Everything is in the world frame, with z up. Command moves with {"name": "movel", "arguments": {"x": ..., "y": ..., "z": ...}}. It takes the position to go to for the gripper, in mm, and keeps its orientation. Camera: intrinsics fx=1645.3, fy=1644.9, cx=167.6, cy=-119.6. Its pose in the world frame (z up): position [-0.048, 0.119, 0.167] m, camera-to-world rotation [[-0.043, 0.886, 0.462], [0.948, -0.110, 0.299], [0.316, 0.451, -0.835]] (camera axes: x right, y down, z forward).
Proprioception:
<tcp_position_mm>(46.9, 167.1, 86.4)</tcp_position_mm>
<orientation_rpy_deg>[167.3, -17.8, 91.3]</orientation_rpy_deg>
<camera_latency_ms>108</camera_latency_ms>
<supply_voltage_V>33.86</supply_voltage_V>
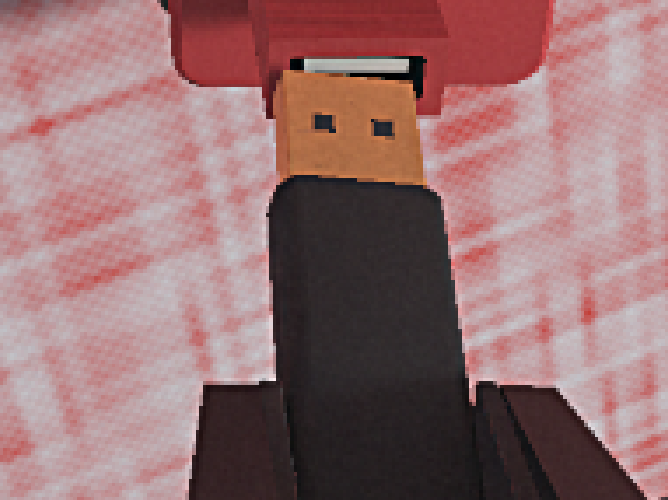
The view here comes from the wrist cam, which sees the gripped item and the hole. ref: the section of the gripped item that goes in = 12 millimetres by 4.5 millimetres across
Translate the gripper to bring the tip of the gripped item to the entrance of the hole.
{"name": "movel", "arguments": {"x": 47.2, "y": 169.3, "z": 84.8}}
